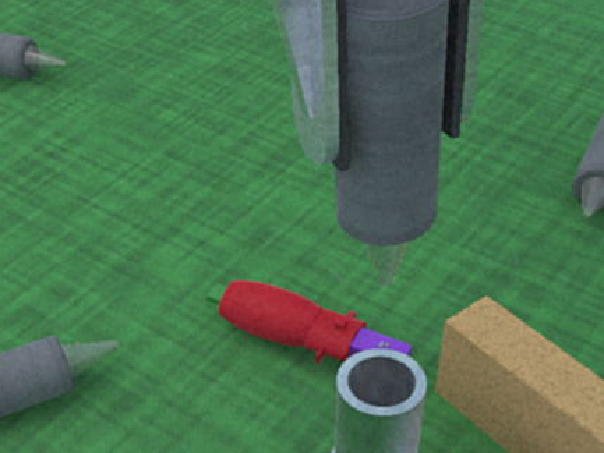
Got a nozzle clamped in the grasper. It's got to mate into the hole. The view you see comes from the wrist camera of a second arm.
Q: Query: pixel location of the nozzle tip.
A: (385, 283)
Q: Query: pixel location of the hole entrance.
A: (381, 381)
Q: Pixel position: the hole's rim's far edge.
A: (383, 356)
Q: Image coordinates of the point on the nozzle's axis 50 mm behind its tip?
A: (387, 44)
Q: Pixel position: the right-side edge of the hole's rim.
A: (415, 383)
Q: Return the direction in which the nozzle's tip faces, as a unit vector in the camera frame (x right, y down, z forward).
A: [0.09, 0.66, 0.75]
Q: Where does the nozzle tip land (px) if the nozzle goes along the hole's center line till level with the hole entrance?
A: (378, 379)
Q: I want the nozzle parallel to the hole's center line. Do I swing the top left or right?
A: right
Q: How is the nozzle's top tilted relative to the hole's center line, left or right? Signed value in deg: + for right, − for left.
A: -3
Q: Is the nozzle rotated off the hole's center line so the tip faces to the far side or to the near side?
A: far side
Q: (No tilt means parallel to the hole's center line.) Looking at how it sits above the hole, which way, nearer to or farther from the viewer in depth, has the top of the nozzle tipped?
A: Toward the viewer
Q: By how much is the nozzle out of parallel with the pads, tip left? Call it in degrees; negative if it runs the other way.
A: -4
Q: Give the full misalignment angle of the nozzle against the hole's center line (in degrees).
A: 4°
